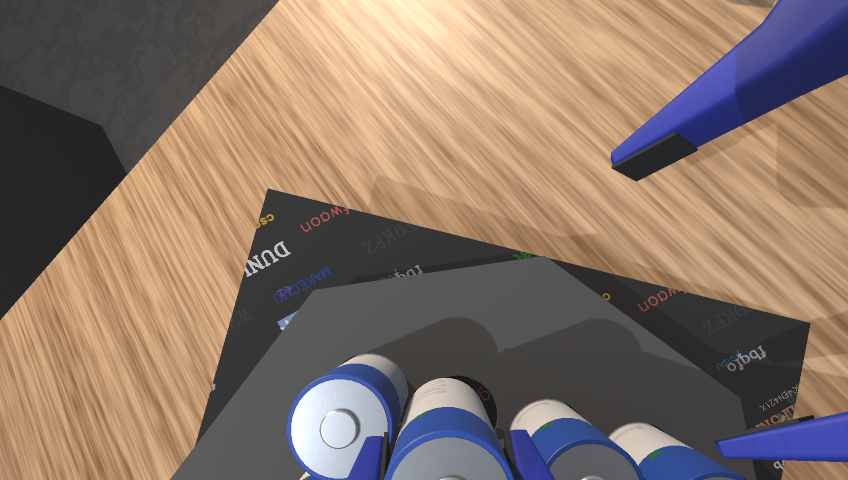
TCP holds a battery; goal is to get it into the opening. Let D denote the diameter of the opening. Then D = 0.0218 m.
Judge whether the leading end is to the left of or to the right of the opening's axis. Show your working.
Leading end at (445, 417), opening at (457, 416)
Gap along the axis ≈ 4.5 mm
Pushed straight in, it lands at (445, 414)
Its miss has a component of 12.5 px to the left
Scale that way ≈ 3.66 px/mm
Offset = 12.5 / 3.66 = 3.4 mm
So: left

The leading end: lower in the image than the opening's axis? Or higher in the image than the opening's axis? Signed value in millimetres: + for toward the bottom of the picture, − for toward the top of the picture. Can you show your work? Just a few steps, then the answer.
Leading end at (445, 417), opening at (457, 416)
Gap along the axis ≈ 4.5 mm
Pushed straight in, it lands at (445, 414)
Its miss has a component of 1.4 px toward the top of the picture
Scale that way ≈ 3.75 px/mm
Offset = 1.4 / 3.75 = 0.4 mm
So: -0.4

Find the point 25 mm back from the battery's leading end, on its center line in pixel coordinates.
(446, 437)

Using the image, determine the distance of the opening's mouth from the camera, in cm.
17.5 cm

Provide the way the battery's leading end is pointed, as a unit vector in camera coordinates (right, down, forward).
[0.01, 0.10, 0.99]

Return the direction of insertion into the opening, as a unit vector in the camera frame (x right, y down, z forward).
[0.01, 0.10, 0.99]

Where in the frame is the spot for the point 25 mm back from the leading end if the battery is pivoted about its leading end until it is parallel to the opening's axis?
(446, 437)
